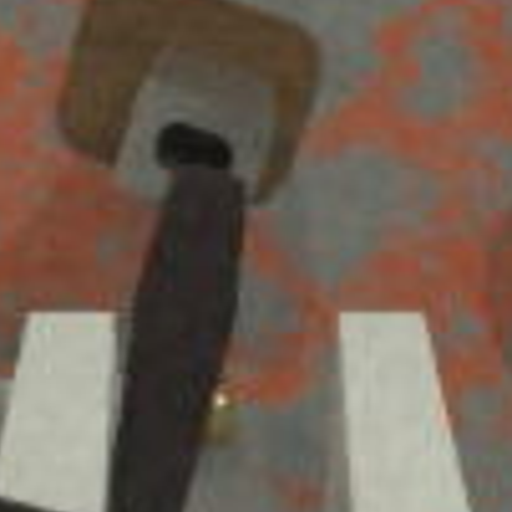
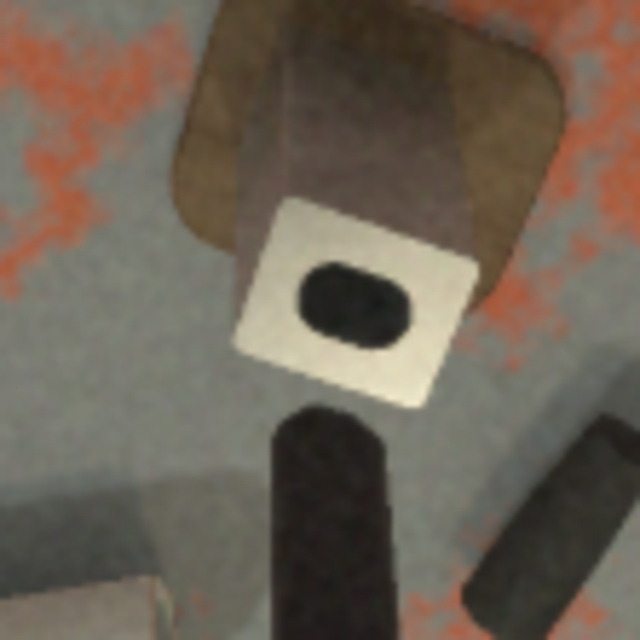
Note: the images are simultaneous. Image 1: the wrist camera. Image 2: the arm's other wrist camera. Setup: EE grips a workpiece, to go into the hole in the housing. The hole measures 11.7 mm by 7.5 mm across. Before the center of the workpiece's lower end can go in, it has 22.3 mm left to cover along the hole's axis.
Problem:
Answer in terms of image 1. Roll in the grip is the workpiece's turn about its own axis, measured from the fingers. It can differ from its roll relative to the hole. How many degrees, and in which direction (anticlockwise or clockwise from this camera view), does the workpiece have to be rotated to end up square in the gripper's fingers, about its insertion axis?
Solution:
14.8°, anticlockwise

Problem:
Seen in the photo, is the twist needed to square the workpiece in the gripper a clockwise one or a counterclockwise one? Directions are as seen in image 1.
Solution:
It's a counterclockwise twist.
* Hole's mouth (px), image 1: (193, 153)
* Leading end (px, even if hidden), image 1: (209, 185)
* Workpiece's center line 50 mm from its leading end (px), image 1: (190, 279)
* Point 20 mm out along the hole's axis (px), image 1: (186, 180)
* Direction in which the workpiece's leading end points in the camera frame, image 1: [0.04, -0.32, 0.95]
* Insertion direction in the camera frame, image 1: [0.04, -0.32, 0.95]
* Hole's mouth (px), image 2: (354, 307)
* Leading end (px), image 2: (328, 426)
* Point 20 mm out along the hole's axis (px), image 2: (361, 416)
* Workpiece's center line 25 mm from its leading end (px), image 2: (334, 590)
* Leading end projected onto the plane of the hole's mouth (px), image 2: (322, 304)
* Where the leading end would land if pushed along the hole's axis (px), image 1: (215, 154)

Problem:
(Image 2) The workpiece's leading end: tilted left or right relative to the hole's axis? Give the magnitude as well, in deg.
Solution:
0.0°

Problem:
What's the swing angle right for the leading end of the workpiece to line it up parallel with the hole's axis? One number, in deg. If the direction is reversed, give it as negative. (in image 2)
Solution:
0.0
